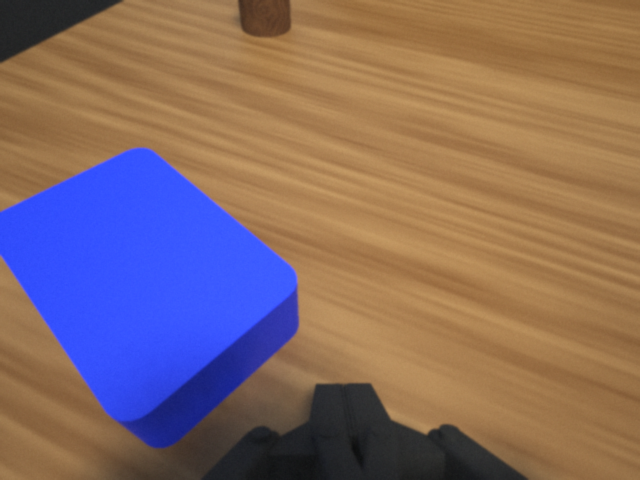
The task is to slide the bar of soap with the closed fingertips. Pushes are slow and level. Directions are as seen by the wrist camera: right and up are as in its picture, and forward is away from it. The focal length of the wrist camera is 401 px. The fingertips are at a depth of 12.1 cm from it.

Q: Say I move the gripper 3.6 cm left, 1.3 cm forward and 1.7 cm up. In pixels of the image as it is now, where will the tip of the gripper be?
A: [234, 334]

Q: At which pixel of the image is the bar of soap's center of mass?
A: [148, 274]

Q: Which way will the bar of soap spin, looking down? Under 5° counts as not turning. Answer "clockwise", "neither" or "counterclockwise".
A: neither
